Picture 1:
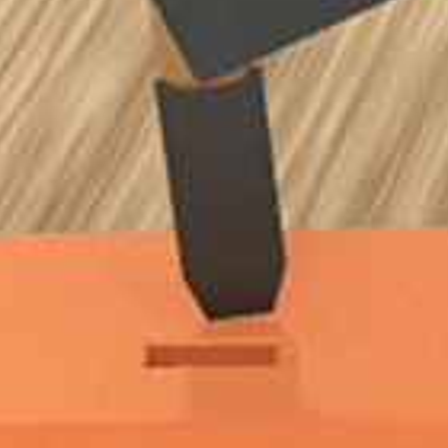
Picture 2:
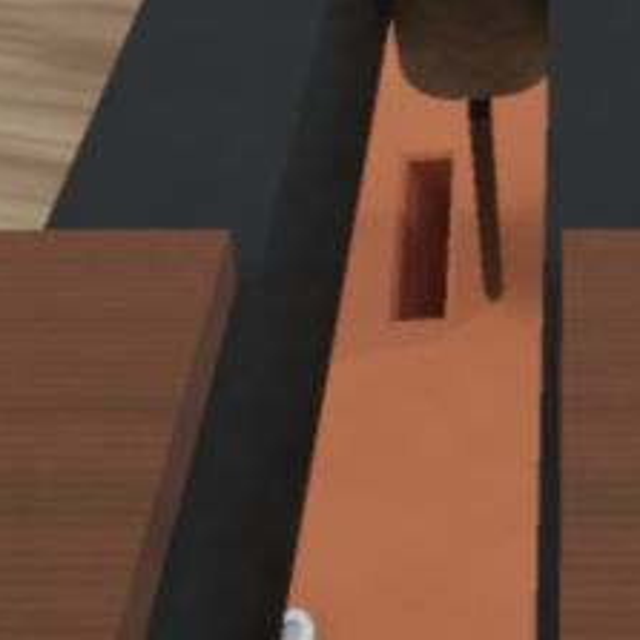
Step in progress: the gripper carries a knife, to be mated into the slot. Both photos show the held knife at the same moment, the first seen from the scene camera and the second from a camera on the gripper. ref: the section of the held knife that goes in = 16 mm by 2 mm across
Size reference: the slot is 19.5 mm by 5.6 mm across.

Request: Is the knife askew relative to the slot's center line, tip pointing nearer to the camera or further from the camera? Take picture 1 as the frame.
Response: Nearer
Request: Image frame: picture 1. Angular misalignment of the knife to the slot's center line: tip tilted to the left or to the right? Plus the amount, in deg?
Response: Right, 4°
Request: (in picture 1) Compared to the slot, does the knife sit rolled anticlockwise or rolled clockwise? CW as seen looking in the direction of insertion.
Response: Anticlockwise
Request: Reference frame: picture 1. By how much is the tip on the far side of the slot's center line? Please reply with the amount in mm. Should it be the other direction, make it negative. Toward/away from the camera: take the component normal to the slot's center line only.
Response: 7.8
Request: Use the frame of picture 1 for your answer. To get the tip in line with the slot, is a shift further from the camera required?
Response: No
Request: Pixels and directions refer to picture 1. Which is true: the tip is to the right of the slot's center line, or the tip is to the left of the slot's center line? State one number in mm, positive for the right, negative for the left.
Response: 4.7
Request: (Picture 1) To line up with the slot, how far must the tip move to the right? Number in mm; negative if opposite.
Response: -4.7
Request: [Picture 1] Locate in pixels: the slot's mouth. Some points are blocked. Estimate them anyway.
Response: (211, 352)
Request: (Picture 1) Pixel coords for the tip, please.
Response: (240, 316)
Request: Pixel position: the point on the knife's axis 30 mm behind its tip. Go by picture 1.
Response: (215, 133)
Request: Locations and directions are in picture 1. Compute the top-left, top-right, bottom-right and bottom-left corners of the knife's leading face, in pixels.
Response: (207, 318), (273, 310), (273, 313), (207, 321)
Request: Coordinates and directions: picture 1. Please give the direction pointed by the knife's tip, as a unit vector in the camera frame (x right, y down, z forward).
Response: [0.11, 0.89, 0.44]
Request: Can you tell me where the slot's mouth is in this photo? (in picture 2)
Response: (424, 234)
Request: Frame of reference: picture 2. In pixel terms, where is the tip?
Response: (492, 260)
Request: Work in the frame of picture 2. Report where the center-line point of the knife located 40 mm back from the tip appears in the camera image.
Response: (476, 42)
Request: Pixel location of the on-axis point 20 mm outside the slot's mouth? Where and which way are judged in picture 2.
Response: (369, 152)
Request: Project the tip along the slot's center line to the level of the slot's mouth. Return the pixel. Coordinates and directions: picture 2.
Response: (493, 262)
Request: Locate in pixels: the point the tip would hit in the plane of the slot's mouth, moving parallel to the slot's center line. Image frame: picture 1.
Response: (240, 319)
